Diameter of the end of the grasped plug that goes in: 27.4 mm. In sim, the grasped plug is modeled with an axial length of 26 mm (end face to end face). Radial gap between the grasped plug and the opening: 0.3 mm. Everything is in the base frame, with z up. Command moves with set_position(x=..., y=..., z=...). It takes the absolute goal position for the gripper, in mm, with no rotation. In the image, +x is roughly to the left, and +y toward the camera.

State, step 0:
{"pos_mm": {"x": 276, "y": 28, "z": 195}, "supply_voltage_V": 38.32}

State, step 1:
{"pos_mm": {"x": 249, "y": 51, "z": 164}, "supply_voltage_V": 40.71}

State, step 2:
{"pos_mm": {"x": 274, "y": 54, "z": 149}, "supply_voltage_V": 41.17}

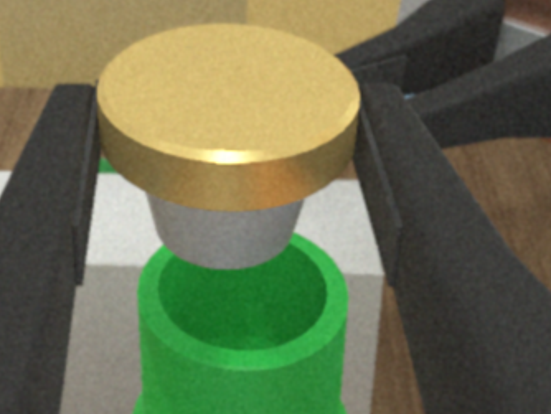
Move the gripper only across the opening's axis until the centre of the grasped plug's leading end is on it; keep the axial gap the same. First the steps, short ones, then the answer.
Now at {"x": 274, "y": 54, "z": 149}
Move by {"x": -3, "y": -1, "z": 0}
x: 274 - 3 = 271
y: 54 - 1 = 53
z: 149 + 0 = 149
=> set_position(x=271, y=53, z=149)
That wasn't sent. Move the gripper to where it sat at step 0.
set_position(x=276, y=28, z=195)
